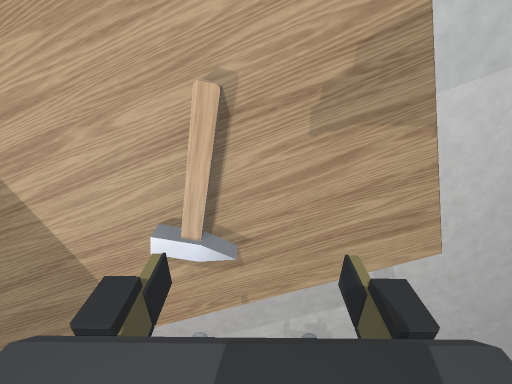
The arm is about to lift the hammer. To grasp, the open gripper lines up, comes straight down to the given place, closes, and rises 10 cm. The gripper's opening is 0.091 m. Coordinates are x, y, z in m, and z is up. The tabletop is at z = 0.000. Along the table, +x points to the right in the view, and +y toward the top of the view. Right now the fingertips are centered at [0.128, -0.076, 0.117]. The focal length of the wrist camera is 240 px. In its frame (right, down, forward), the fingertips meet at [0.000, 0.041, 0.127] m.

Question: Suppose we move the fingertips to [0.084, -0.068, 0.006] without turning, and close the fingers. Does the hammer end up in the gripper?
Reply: Yes

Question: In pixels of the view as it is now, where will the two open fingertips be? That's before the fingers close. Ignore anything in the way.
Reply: [159, 172] and [257, 173]

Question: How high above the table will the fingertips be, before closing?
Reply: 0.006 m
